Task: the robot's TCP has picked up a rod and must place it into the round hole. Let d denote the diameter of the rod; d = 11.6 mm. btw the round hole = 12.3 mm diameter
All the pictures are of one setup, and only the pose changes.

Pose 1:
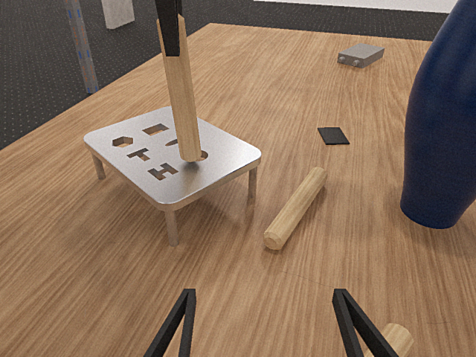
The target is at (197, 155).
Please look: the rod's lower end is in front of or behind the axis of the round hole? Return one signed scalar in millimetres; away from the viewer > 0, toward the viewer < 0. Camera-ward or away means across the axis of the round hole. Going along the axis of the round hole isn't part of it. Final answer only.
-6
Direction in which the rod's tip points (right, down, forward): [0.04, 0.78, 0.62]

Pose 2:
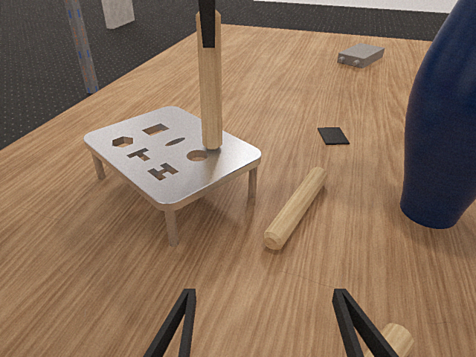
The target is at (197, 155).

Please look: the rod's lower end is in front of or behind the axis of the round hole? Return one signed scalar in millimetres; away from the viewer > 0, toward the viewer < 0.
9
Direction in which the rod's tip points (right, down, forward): [-0.01, 0.81, 0.58]

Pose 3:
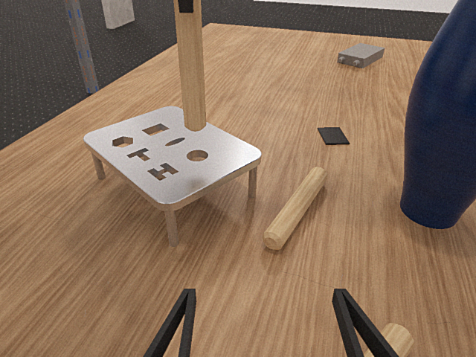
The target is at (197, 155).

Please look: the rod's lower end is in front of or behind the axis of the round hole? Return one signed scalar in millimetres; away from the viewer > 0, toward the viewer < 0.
0
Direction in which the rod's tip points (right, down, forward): [-0.01, 0.81, 0.59]

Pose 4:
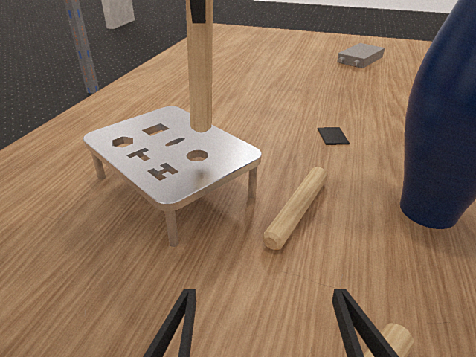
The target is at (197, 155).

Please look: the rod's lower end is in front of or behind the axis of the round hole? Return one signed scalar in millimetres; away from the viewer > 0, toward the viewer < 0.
5
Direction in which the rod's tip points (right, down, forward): [-0.06, 0.76, 0.65]

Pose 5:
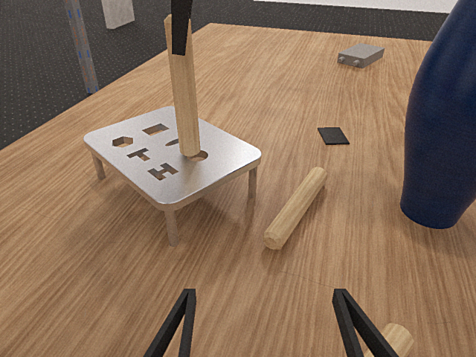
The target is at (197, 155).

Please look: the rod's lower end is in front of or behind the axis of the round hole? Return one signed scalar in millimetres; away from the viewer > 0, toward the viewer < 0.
3
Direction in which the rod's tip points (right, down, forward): [0.00, 0.78, 0.62]

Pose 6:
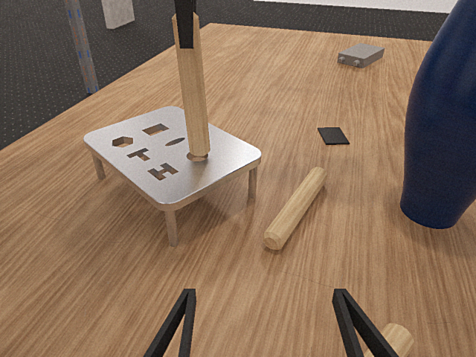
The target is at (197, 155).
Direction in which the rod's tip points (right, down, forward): [0.03, 0.79, 0.61]

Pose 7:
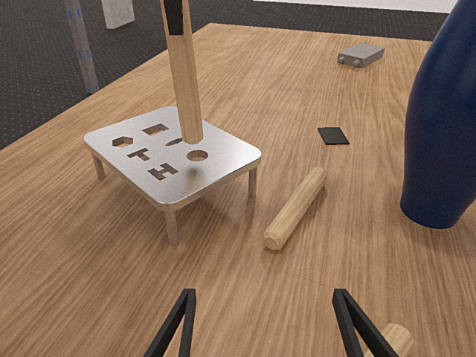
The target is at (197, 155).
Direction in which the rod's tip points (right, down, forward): [0.03, 0.77, 0.64]

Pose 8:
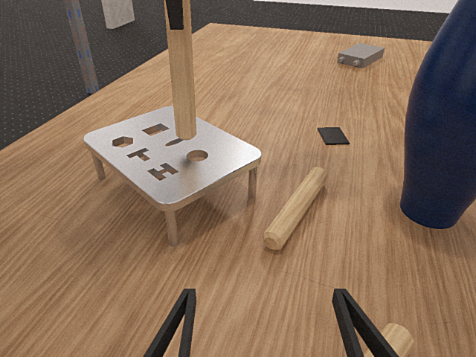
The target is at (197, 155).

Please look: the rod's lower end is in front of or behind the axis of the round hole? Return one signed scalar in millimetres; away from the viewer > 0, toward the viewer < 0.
8
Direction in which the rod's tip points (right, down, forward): [-0.02, 0.81, 0.59]
